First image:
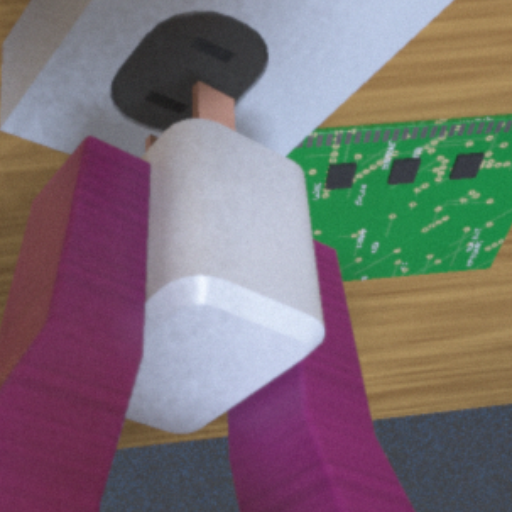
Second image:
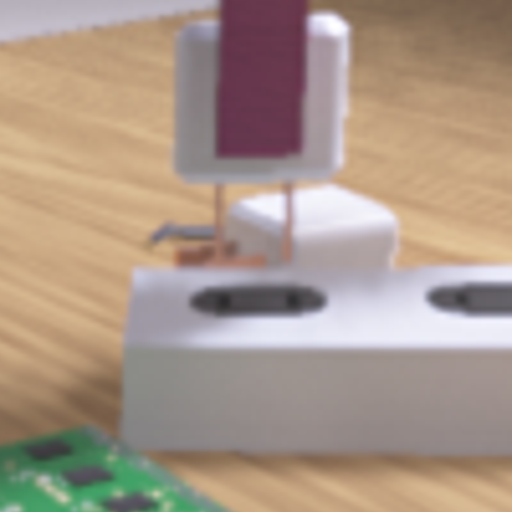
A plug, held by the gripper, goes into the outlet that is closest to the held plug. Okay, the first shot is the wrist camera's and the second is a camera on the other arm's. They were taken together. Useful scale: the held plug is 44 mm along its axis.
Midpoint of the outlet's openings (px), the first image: (188, 77)
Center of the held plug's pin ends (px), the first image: (188, 118)
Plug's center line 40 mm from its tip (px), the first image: (189, 348)
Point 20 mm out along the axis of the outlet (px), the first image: (204, 176)
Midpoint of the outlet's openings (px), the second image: (257, 300)
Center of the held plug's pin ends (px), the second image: (252, 261)
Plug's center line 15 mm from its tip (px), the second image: (254, 181)
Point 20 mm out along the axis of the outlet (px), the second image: (262, 197)
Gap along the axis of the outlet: 8 mm
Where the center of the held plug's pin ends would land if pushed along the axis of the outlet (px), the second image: (250, 300)
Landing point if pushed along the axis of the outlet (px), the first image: (183, 82)

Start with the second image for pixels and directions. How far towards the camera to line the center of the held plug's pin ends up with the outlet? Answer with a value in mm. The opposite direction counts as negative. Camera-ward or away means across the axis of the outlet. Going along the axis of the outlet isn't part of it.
0

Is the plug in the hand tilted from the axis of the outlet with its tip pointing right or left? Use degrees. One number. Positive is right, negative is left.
0

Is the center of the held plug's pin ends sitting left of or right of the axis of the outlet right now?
Left

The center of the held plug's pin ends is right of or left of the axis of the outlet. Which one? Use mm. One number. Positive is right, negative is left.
-1

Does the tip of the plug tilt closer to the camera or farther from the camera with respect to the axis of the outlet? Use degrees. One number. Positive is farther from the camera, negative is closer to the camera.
-7

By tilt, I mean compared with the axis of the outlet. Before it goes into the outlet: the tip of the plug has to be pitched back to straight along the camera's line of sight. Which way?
Away from the lens

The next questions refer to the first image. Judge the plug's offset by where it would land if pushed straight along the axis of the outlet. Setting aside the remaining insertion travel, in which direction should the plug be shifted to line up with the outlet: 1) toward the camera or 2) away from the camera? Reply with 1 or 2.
1

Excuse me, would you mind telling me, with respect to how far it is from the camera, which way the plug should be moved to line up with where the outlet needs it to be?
Nearer the camera
